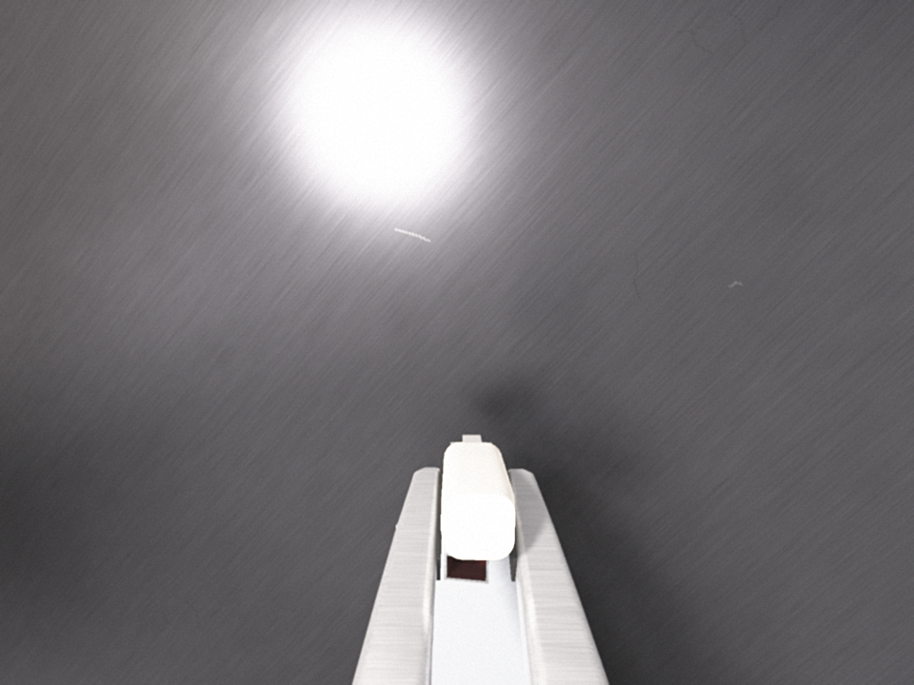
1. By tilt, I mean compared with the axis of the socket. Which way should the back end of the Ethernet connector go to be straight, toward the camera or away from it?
Away from the camera, by 5.2°.
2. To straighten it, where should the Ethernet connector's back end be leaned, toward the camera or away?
It should be leaned away from the camera.
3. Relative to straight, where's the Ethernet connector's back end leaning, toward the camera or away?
It's leaning toward the camera.
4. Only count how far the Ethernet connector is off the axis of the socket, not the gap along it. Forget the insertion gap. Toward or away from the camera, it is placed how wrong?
Too much toward the camera
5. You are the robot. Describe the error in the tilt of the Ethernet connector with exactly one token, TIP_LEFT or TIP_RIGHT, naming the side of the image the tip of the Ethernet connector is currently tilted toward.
TIP_LEFT
